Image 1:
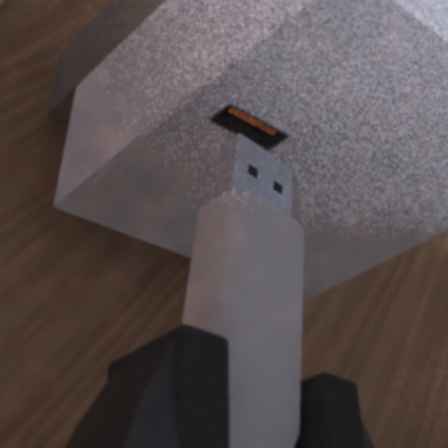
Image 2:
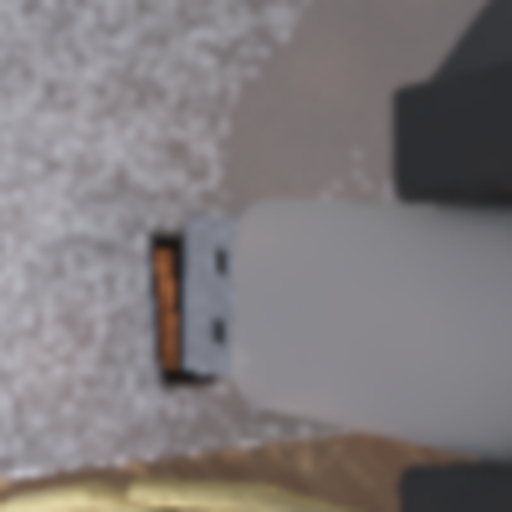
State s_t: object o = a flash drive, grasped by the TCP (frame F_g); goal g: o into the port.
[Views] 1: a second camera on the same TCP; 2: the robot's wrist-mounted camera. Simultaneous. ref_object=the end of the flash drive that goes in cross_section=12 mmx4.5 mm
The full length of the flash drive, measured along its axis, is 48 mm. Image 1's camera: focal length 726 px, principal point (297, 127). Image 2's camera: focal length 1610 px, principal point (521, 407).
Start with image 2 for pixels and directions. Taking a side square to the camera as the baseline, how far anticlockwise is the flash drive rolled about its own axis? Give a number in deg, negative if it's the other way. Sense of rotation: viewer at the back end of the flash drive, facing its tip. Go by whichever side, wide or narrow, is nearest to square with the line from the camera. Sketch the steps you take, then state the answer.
Across its tip, its midline runs from (207, 367) to (210, 216)
Square to the camera, that would run from (199, 366) to (218, 217)
So it's rolled about 6° anticlockwise
=> 6

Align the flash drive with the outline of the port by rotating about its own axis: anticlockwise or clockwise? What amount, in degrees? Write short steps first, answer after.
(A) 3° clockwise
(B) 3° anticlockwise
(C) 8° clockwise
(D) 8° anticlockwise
Across its tip, its midline runs from (207, 367) to (210, 216)
Matched to the port, that would run from (211, 367) to (207, 216)
So it's rolled about 3° clockwise
=> B

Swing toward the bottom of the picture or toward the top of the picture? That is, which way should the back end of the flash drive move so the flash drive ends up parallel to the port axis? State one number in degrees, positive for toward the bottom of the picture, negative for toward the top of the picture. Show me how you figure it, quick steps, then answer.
Tip at (209, 292)
30 mm back along its center line: (438, 322)
If it were straight, that would be at (436, 277)
The difference has a component of 45.2 px toward the bottom of the picture
At about 15.32 px/mm, that's 45.2 / 15.32 = 3.0 mm
Its back end leans asin(3.0 / 30) = 6° that way, so its tip points toward the top of the picture
=> -6

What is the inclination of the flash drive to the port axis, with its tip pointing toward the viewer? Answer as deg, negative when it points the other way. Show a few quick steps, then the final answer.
If it were straight, the flash drive would be seen about 29° from end-on
It's seen about 30° from end-on
Its back end leans 30 - 29 = 1° away from the viewer, so its tip points toward the viewer
=> 1
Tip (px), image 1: (257, 156)
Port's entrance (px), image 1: (249, 128)
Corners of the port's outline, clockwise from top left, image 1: (210, 119), (229, 105), (287, 136), (268, 149)
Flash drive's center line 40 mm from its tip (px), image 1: (236, 410)
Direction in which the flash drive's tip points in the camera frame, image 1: [0.03, -0.74, 0.67]
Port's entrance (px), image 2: (182, 309)
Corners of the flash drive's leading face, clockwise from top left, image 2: (185, 215), (235, 217), (232, 366), (182, 367)
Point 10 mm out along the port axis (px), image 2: (244, 306)
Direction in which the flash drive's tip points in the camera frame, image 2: [-0.65, -0.12, 0.75]
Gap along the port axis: 5.4 mm
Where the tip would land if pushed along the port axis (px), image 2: (176, 294)
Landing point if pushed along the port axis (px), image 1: (257, 129)
